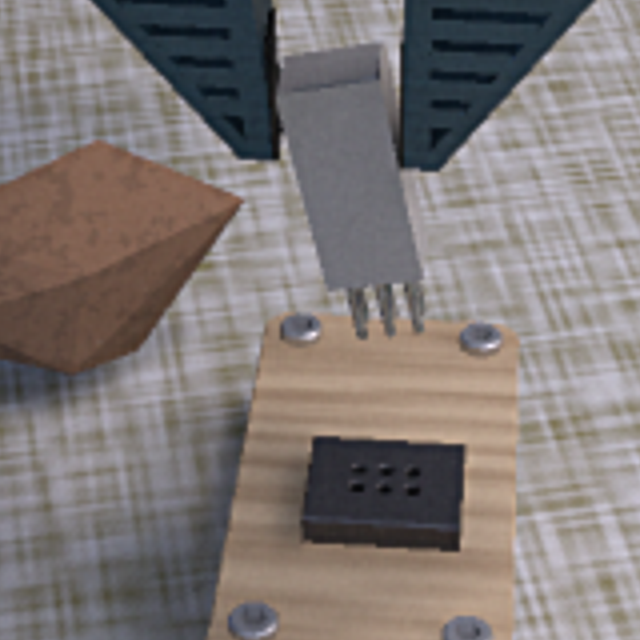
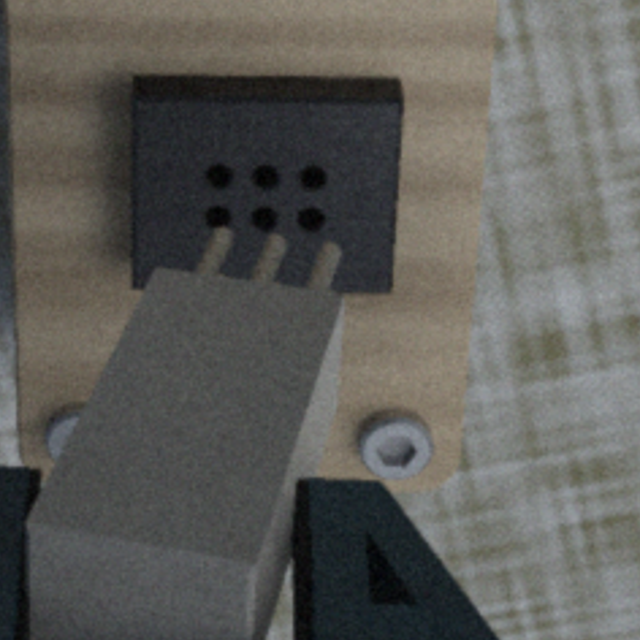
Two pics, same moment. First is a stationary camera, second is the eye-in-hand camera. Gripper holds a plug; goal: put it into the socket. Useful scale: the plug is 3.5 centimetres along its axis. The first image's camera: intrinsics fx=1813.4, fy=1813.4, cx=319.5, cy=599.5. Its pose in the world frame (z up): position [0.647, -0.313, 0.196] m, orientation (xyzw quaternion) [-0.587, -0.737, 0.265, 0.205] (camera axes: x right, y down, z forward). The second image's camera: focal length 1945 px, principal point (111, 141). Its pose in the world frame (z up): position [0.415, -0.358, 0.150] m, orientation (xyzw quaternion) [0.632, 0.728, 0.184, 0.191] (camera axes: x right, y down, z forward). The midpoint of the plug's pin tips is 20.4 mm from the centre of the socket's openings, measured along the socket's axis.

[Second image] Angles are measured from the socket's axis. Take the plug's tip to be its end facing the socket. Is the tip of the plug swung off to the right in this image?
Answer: Yes.
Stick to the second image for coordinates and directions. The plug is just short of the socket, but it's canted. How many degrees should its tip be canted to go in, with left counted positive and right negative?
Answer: +12.8°
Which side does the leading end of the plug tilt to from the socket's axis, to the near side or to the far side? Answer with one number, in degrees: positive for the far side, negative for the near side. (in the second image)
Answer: -0.1
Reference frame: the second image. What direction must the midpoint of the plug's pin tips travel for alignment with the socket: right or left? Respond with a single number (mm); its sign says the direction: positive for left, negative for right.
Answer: 0.4
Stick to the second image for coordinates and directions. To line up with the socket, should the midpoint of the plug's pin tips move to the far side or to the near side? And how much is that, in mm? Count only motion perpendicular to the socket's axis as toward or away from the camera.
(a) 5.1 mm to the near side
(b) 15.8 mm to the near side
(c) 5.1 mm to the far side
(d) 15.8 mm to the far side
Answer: c
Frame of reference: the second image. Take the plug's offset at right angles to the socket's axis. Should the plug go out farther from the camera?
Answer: Yes
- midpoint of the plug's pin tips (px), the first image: (392, 324)
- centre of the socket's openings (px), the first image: (385, 479)
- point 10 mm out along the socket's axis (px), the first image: (387, 418)
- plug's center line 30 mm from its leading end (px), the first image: (339, 108)
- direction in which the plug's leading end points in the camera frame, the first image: [0.22, 0.69, 0.69]
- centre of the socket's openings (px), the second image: (264, 198)
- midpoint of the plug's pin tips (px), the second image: (274, 267)
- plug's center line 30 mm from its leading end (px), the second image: (162, 548)
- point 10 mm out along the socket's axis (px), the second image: (268, 261)
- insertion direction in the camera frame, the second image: [0.05, -0.42, 0.91]
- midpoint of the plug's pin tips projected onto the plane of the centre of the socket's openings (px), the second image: (266, 136)
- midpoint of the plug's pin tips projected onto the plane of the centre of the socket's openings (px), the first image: (387, 453)
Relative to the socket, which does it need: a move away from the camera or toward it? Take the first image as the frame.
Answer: toward
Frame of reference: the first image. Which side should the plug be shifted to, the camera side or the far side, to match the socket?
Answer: The camera side, 5.2 mm.
